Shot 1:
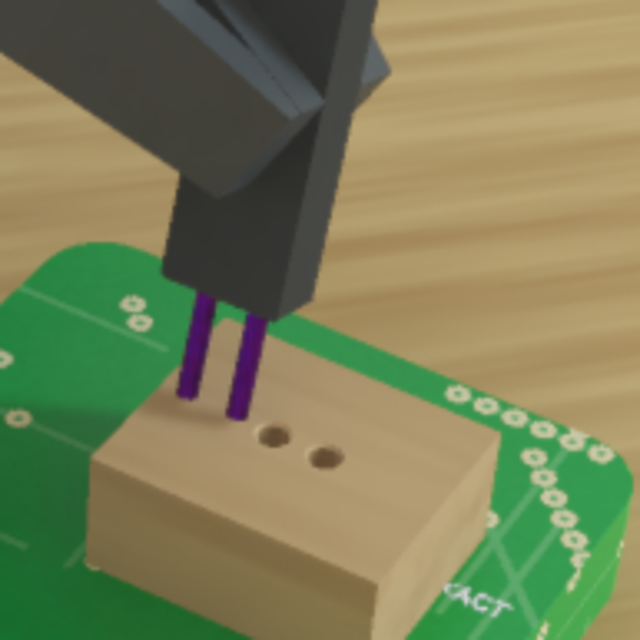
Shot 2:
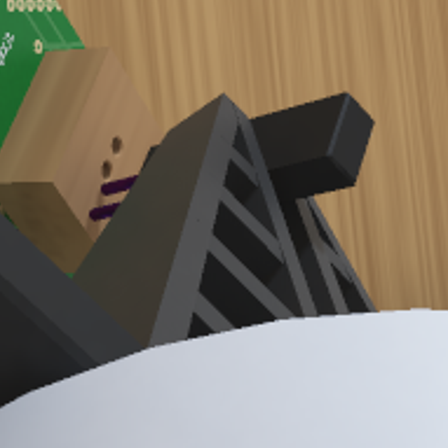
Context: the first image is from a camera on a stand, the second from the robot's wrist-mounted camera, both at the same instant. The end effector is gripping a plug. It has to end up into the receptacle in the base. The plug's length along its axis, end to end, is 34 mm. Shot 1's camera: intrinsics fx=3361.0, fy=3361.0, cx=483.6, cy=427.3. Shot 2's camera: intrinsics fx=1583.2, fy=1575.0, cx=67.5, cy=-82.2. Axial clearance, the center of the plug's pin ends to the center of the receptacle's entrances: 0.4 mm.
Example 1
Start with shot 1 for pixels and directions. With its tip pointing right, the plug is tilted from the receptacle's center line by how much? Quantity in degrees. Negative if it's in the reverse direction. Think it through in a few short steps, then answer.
Tip at (211, 405)
20 mm back along its center line: (276, 98)
If it were straight, that would be at (232, 137)
The difference has a component of 38.8 px right
At about 17.6 px/mm, that's 38.8 / 17.6 = 2.2 mm
Its back end leans asin(2.2 / 20) = 6° that way, so its tip points left
So: -6

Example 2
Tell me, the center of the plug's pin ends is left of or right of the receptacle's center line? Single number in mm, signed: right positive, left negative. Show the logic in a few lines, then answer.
Tip at (211, 405), receptacle at (298, 445)
Gap along the axis ≈ 0.4 mm
Pushed straight in, it lands at (211, 410)
Its miss has a component of 90.3 px left
Scale that way ≈ 16.7 px/mm
Offset = 90.3 / 16.7 = 5.4 mm
So: -5.4

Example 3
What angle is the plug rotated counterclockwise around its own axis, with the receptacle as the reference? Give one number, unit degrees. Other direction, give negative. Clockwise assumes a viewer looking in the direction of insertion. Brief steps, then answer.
Across its tip, its midline runs from (177, 391) to (245, 420)
Matched to the receptacle, that would run from (177, 391) to (246, 419)
So it's rolled about 1° clockwise
So: -1

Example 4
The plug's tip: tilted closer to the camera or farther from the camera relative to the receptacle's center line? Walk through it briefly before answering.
If it were straight, the plug would be seen about 49° from end-on
It's seen about 65° from end-on
Its back end leans 65 - 49 = 16° farther from the camera, so its tip points closer to the camera
So: Closer

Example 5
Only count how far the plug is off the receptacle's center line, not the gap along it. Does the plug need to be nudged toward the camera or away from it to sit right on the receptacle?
Toward it

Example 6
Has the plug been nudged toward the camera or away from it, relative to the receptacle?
Away from it

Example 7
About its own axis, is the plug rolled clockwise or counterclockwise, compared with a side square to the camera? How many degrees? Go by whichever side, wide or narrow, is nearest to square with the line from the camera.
25° clockwise
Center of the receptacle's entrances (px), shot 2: (112, 158)
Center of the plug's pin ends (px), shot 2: (99, 202)
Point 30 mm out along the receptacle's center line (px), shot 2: (367, 151)
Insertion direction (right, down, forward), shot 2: [-0.84, 0.11, 0.53]
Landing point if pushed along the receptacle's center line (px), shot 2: (96, 202)
